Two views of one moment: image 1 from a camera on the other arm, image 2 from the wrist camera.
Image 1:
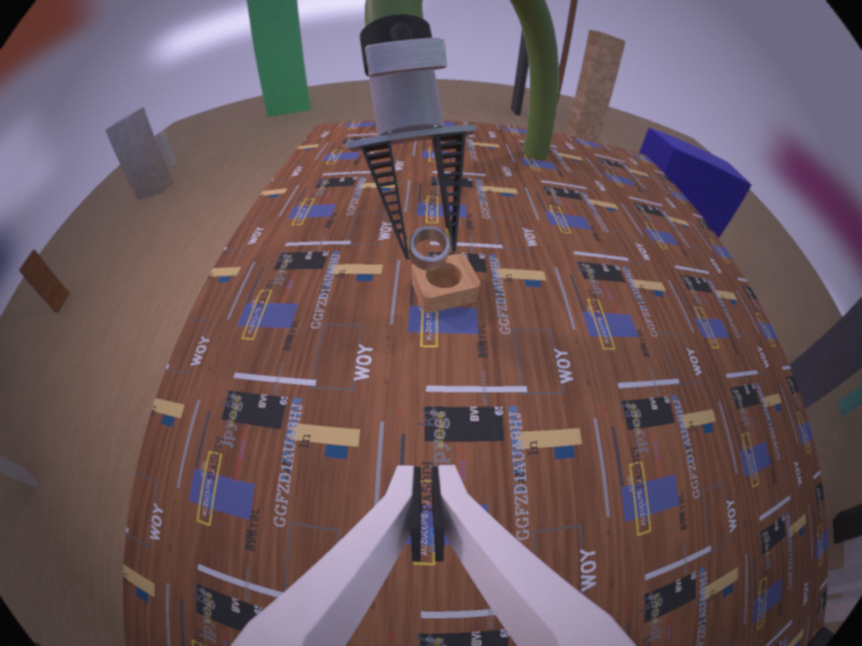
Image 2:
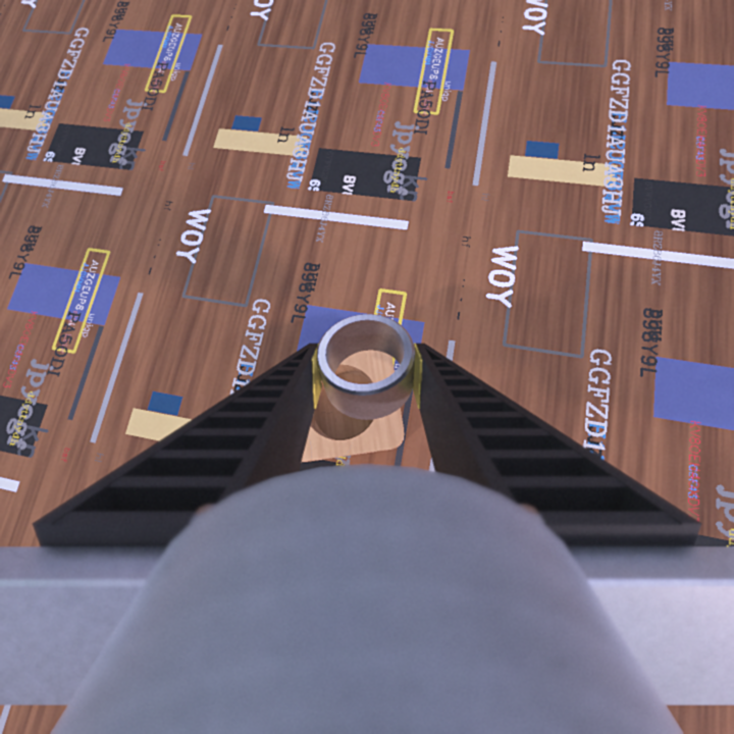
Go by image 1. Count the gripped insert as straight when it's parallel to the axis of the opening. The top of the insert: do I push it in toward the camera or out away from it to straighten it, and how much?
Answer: Out away from the camera, 20 degrees
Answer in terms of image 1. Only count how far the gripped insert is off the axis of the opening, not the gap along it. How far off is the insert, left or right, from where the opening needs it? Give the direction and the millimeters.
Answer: 15.4 mm left
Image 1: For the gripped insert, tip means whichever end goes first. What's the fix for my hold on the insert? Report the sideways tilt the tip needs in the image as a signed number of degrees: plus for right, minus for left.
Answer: 4°
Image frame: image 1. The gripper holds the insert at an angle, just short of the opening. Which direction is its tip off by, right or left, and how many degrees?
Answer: Left, 4 degrees
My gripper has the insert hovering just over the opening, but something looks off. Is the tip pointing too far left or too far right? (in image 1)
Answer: Too far left.
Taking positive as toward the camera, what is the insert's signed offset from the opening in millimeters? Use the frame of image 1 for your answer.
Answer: +7.8 mm
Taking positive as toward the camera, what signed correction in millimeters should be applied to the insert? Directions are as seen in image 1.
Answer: -7.8 mm
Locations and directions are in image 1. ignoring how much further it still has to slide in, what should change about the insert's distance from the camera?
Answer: make it farther
